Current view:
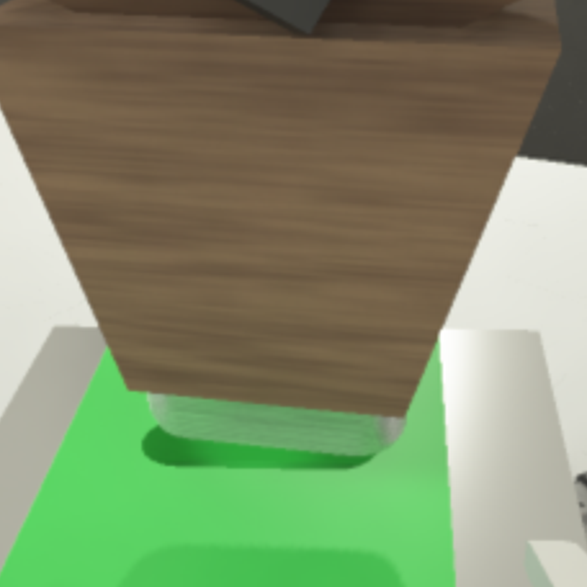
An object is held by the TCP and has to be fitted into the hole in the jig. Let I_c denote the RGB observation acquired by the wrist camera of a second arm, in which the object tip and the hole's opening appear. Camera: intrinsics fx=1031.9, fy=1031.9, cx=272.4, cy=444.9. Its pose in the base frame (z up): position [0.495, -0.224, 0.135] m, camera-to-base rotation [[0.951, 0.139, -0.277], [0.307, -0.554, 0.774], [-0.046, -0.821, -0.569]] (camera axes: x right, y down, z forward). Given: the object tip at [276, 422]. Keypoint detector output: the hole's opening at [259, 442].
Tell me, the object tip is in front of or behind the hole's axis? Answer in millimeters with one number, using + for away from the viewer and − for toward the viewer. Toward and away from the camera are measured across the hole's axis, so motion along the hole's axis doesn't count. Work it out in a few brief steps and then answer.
Lower end at [276, 422], hole at [259, 442]
Gap along the axis ≈ 8.4 mm
Pushed straight in, it lands at [279, 477]
Its miss has a component of 35.8 px toward the viewer
Scale that way ≈ 4.44 px/mm
Offset = 35.8 / 4.44 = 8.1 mm
So: -8.1
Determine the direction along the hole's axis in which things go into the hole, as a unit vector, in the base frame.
[0.00, 0.00, -1.00]
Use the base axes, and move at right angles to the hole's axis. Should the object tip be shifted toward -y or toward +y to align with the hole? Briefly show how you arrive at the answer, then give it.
Move to the right ≈ -2.3 mm, along [0.94, 0.34, 0.00]
Move away from the viewer ≈ 8.1 mm, along [-0.34, 0.94, 0.00]
y: -2.3 × 0.34 + 8.1 × 0.94 = 6.8 mm
So: +y
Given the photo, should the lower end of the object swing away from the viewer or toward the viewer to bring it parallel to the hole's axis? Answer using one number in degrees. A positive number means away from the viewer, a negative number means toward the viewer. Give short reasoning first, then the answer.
If it were straight, the object would be seen about 57° from end-on
It's seen about 57° from end-on
Its top leans 57 - 57 = 0°
So: 0
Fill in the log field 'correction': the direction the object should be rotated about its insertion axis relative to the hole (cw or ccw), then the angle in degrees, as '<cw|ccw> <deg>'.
ccw 5
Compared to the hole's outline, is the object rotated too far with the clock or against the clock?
with
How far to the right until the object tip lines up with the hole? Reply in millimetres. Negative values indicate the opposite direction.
-2.3
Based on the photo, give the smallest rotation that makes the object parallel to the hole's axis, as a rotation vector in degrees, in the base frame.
[2, -2, 0]
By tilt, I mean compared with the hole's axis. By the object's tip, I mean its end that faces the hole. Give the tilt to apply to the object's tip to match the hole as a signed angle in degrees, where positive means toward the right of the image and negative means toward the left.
+2°
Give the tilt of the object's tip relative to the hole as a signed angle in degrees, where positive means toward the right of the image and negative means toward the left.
-2°
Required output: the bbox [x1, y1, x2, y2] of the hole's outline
[141, 417, 378, 470]
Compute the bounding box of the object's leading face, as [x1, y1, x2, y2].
[156, 392, 397, 455]
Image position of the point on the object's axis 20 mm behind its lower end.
[275, 272]
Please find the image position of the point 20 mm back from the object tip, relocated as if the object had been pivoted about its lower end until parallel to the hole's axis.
[268, 273]
